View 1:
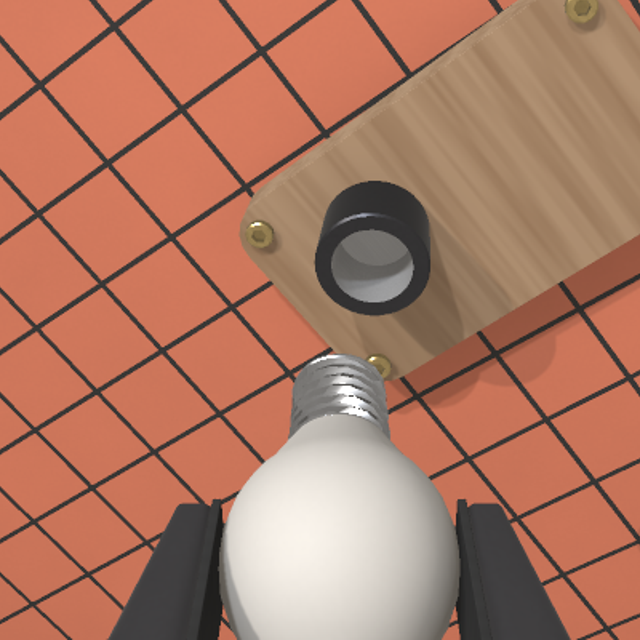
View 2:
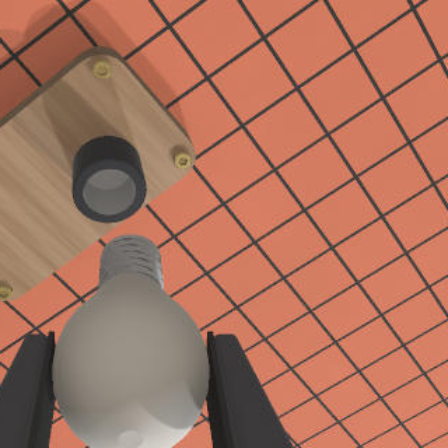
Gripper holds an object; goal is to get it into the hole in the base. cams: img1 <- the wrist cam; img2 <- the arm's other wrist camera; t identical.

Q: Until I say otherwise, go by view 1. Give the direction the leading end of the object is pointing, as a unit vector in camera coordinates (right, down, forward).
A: [0.00, -0.38, 0.93]

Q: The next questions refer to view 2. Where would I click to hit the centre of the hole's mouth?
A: [109, 192]

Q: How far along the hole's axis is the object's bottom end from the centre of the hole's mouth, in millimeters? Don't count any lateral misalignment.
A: 33.0 mm

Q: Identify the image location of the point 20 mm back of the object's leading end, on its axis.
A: [130, 323]

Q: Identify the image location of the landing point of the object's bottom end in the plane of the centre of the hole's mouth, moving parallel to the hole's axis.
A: [120, 184]

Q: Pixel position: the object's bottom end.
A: [130, 258]

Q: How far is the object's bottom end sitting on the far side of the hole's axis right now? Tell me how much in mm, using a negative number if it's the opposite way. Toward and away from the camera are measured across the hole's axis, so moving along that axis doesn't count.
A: -2.2

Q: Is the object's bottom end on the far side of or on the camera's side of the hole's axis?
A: camera's side

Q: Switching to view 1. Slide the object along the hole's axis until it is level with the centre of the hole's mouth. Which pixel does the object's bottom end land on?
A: [355, 278]

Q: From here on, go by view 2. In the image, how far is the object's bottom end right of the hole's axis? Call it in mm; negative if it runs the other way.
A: +3.2

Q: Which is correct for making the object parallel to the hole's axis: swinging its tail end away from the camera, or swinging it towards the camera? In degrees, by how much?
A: away, 1.0 degrees

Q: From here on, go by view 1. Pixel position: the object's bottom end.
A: [339, 390]

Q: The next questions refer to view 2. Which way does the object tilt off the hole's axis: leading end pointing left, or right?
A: right

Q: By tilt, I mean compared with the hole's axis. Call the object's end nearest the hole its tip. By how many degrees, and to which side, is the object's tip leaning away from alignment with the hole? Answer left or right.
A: 5.1 degrees, right

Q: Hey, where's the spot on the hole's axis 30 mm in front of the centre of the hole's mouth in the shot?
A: [116, 259]

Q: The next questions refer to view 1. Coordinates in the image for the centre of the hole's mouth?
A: [372, 266]

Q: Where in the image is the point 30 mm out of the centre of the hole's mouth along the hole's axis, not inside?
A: [361, 365]

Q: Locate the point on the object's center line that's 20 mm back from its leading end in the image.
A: [339, 491]

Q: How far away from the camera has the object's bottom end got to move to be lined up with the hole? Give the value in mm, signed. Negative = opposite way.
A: -2.8

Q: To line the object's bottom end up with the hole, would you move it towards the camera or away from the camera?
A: towards
